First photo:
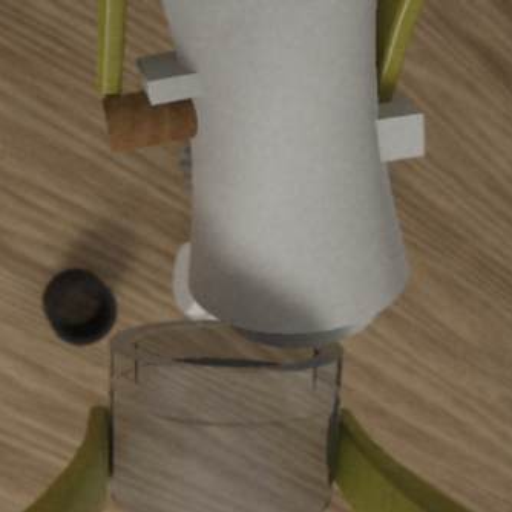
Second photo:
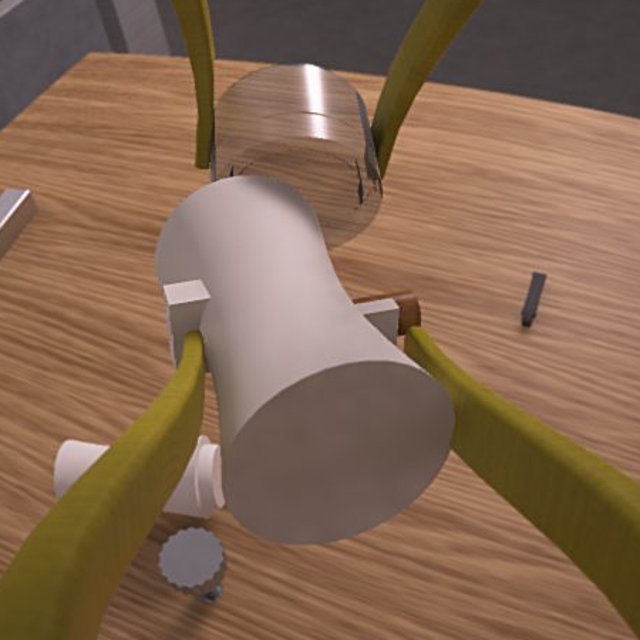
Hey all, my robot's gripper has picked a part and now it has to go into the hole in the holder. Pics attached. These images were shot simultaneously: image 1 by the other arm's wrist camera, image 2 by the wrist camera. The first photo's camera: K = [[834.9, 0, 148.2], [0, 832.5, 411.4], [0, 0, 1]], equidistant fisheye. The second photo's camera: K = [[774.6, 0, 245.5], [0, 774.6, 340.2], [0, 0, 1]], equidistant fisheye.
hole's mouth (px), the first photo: [226, 342]
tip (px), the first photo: [300, 300]
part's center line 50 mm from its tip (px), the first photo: [274, 31]
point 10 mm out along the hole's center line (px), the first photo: [228, 285]
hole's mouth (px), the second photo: [296, 201]
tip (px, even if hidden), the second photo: [233, 241]
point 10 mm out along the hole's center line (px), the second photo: [299, 233]
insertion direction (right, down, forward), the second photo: [-0.02, -0.83, 0.55]
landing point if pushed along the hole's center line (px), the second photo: [233, 222]
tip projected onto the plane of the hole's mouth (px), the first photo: [298, 333]

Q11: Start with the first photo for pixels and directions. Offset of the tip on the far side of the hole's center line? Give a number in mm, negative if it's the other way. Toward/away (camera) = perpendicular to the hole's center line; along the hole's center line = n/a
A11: 10.5

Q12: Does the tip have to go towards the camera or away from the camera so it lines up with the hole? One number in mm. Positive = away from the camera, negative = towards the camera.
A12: -10.5

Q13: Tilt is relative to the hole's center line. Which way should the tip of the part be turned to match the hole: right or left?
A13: Left

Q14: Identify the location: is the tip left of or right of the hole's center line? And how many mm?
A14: right, 12.6 mm

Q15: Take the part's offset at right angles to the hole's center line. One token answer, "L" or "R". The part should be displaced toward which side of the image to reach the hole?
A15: L

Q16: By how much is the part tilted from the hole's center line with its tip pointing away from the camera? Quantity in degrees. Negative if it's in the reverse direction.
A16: 24

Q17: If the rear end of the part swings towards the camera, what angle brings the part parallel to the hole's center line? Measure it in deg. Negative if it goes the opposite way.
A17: -24

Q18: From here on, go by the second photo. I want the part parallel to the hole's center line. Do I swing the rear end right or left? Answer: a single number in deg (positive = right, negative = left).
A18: -14

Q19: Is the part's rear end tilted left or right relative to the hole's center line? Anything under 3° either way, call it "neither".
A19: right

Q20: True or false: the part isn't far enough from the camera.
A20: False

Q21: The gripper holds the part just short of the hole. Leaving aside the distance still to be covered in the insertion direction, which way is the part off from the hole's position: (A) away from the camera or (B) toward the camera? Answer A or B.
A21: A
